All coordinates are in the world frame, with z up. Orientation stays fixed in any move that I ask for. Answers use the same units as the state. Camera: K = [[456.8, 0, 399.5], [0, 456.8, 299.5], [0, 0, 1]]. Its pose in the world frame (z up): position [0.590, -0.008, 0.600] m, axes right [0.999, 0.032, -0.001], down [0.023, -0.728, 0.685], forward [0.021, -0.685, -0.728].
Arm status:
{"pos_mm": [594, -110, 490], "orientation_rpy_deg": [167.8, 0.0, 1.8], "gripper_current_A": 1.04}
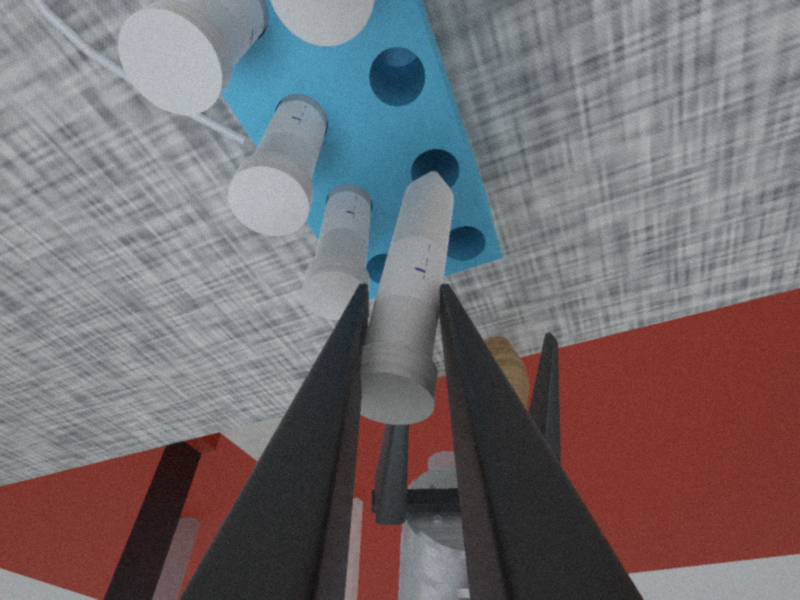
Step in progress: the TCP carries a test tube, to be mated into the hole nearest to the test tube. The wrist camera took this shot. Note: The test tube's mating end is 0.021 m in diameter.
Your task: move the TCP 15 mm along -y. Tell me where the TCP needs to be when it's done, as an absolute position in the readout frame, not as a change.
[594, -125, 490]
